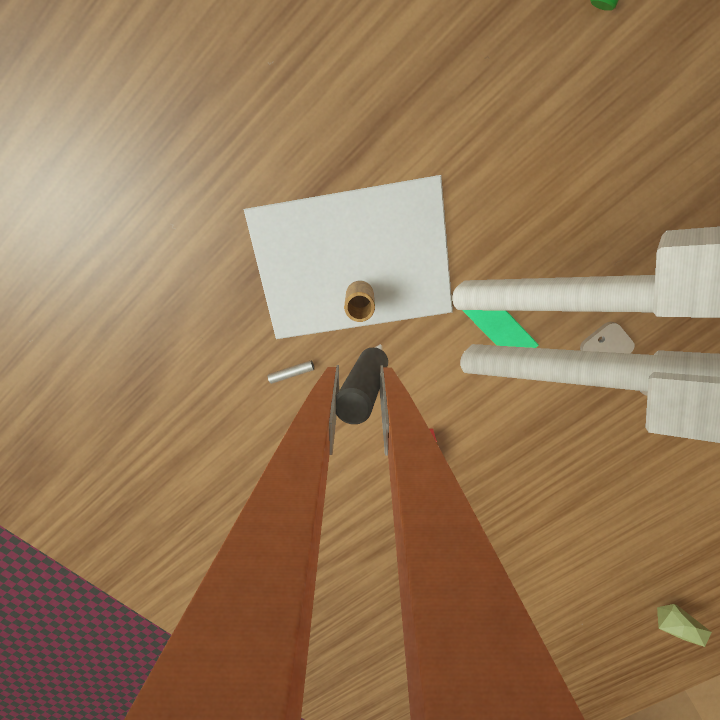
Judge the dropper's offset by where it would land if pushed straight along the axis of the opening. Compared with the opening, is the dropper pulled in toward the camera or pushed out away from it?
Pushed out
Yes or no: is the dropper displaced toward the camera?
No
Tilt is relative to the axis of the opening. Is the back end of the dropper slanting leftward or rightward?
It slants leftward.
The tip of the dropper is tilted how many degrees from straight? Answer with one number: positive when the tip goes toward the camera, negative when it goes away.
-6°
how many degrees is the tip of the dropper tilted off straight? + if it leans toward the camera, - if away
-6°
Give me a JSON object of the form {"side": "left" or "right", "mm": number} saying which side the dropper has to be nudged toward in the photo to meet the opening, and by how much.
{"side": "left", "mm": 9}
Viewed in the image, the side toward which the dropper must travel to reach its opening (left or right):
Left
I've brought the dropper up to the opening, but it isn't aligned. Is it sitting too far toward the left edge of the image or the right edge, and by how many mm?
The right edge, 9 mm
